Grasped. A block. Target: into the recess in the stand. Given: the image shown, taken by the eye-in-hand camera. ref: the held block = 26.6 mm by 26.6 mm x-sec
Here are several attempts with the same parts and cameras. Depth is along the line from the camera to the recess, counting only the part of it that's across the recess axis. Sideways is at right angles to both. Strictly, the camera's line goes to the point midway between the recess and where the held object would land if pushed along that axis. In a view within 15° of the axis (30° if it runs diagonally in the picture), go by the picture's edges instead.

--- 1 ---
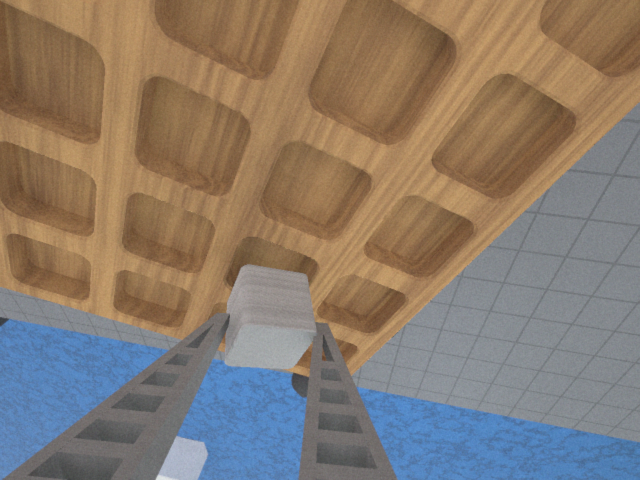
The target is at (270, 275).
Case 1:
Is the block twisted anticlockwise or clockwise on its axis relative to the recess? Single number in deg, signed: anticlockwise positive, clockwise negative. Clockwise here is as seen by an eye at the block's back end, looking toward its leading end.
1.9

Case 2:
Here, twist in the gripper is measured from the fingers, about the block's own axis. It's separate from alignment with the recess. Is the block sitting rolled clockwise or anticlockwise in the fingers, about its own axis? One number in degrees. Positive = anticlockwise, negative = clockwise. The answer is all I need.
-20.4

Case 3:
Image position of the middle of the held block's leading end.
(266, 289)

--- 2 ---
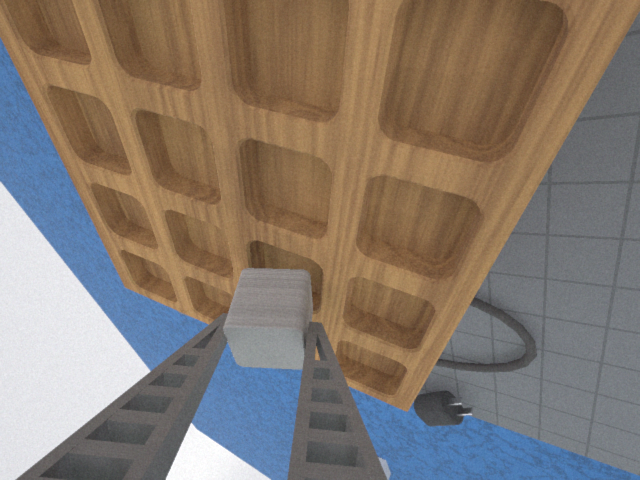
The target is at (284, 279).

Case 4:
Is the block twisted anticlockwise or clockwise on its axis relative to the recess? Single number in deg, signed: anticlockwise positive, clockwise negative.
5.9

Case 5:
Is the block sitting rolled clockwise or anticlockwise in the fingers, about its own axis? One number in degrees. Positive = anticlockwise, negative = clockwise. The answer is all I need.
5.9

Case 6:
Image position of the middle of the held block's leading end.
(279, 290)

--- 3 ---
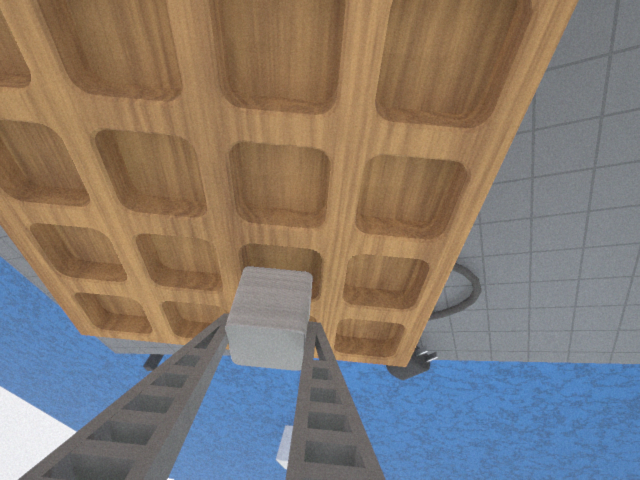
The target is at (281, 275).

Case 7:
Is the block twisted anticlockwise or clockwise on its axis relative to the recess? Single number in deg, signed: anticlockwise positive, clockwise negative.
0.0

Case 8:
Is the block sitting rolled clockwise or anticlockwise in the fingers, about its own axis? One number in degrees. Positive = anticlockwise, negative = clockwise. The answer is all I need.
0.0

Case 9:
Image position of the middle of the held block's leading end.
(278, 290)

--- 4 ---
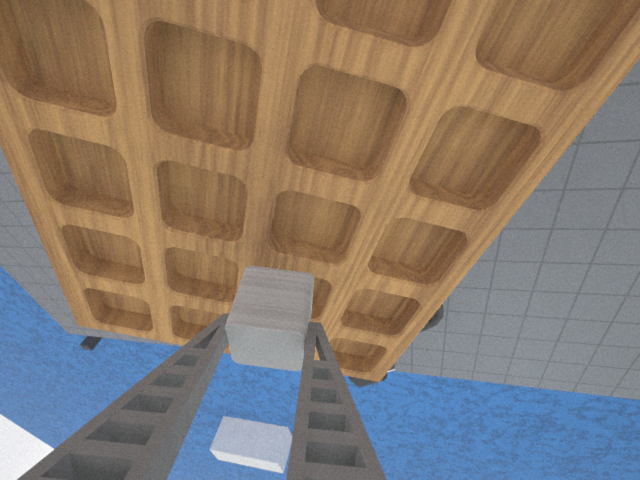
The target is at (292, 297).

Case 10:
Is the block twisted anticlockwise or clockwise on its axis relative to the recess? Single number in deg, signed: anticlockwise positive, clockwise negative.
10.1

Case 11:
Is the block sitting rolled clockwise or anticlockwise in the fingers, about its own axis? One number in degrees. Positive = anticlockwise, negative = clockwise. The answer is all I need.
0.0

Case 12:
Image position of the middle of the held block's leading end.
(280, 290)

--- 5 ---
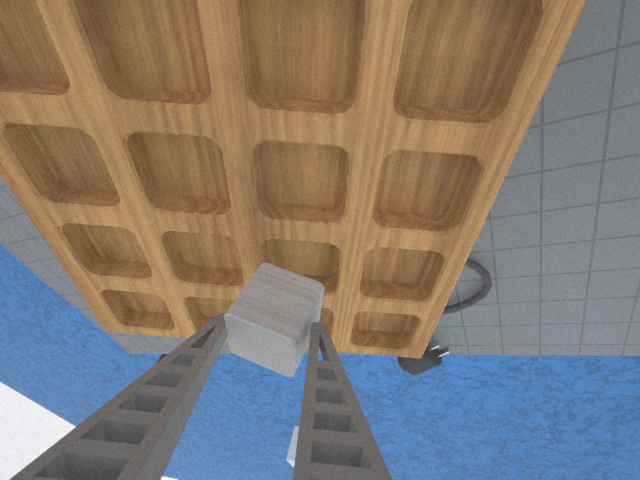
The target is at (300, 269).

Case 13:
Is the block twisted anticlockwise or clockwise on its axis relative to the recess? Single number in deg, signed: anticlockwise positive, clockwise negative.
-3.1

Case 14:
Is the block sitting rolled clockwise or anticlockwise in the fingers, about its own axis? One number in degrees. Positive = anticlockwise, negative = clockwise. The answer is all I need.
-1.7

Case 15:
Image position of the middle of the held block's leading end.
(291, 293)

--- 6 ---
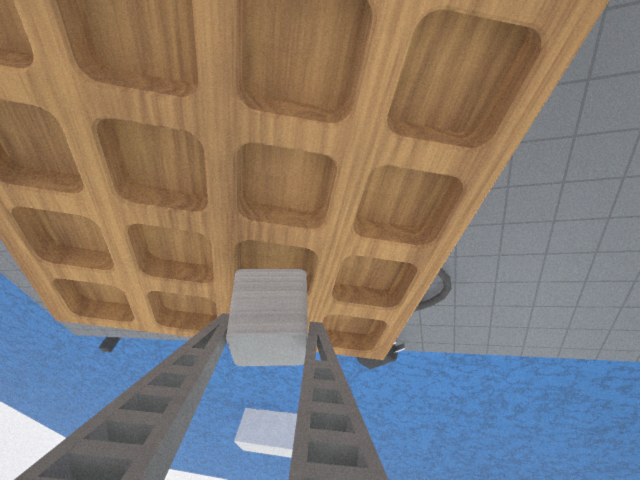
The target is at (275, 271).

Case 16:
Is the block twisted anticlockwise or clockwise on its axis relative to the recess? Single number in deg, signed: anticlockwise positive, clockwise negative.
6.0

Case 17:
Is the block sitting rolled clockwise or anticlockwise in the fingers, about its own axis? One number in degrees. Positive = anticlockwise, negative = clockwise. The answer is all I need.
-0.4

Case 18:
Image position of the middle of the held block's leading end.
(272, 287)

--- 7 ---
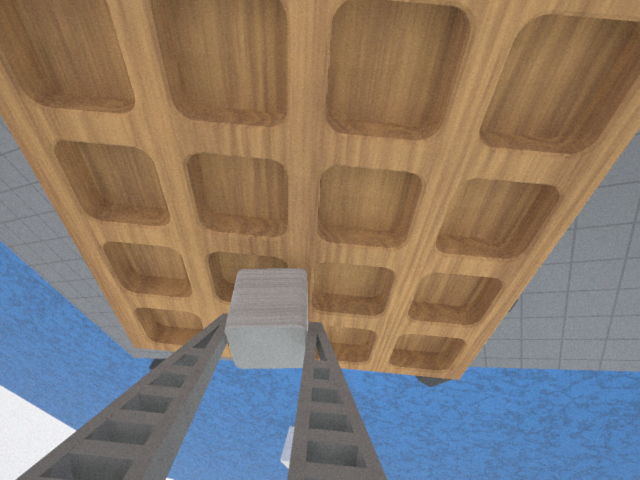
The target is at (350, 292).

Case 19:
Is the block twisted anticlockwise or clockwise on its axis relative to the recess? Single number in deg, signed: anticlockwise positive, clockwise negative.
3.7

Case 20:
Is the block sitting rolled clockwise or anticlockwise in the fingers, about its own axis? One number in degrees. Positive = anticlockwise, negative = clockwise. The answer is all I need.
3.7

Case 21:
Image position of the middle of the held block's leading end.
(274, 290)

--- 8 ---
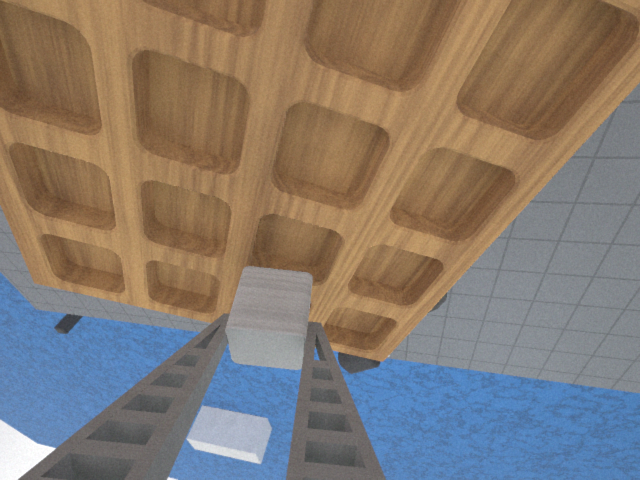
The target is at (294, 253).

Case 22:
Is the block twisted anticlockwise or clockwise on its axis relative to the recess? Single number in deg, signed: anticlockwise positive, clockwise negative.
12.4

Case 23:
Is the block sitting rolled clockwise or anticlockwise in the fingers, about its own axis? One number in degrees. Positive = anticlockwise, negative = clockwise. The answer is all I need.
-1.1

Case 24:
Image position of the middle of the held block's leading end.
(278, 289)
